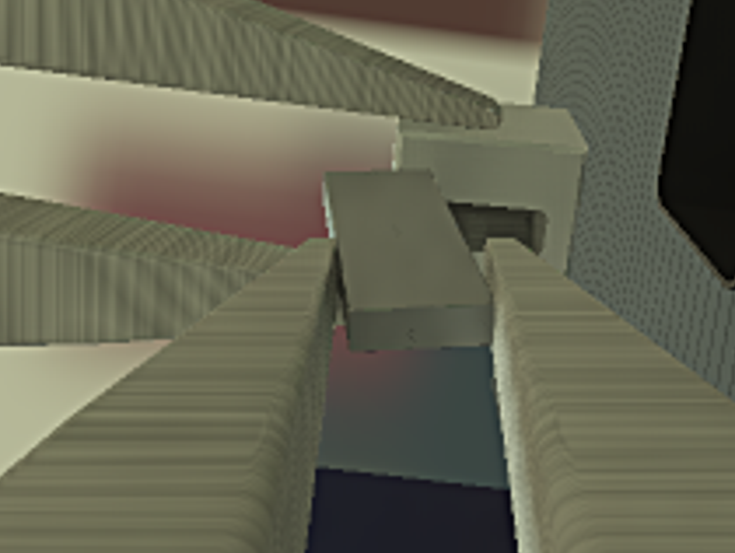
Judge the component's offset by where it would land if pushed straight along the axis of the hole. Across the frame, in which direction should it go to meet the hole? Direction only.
right

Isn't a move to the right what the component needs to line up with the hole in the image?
Yes

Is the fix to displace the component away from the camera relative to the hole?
Yes

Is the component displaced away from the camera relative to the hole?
No

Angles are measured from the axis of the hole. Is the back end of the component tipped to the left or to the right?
right

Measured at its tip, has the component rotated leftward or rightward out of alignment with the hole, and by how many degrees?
Leftward, 7°

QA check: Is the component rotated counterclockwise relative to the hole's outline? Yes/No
Yes
